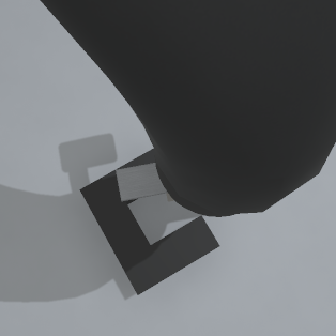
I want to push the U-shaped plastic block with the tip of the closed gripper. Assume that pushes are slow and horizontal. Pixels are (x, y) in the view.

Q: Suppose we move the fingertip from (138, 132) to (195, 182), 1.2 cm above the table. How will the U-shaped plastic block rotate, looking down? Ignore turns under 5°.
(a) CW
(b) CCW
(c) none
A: a
